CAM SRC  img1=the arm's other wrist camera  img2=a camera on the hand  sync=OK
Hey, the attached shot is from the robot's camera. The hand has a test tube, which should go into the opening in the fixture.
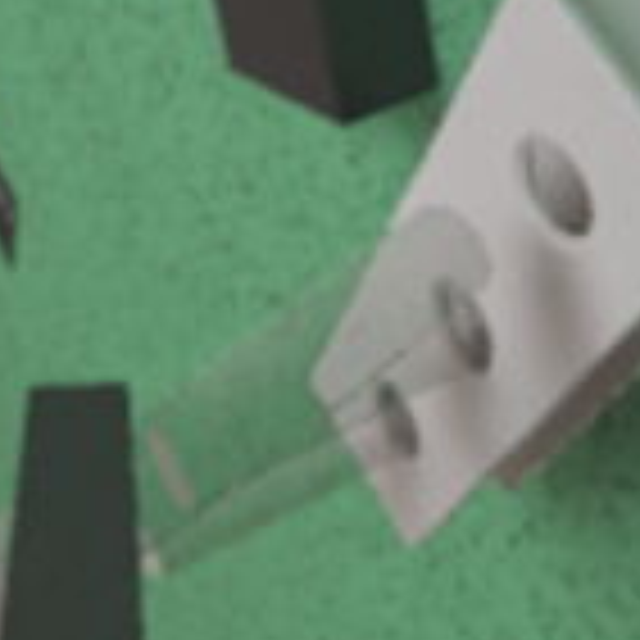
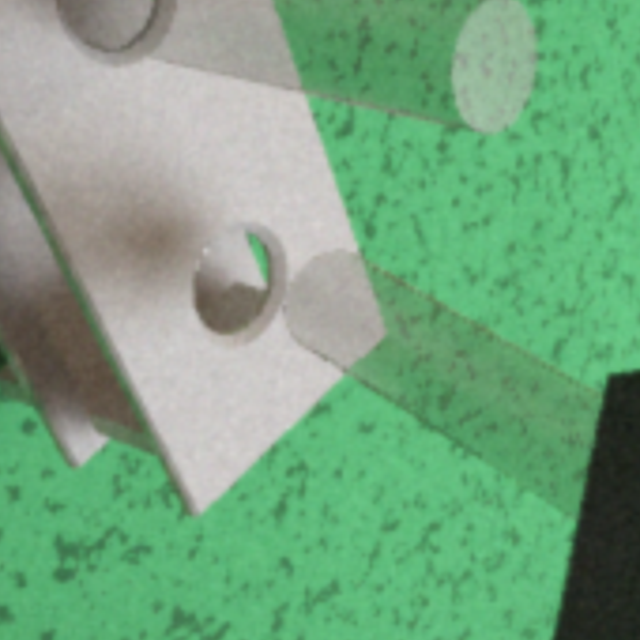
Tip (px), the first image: [456, 246]
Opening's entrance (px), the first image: [552, 194]
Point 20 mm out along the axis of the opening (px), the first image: [378, 276]
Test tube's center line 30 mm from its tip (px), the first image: [211, 433]
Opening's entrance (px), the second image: [241, 285]
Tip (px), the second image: [323, 296]
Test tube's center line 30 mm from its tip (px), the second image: [564, 442]
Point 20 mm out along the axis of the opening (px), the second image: [410, 337]
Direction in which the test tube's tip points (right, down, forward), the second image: [-0.75, -0.40, 0.52]
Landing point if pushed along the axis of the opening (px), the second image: [234, 269]
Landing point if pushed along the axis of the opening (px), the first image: [545, 203]

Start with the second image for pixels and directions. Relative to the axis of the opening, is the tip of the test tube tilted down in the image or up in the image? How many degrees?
Up, 10.4°

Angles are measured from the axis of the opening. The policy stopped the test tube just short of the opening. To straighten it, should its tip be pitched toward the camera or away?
Its tip should be pitched toward the camera.
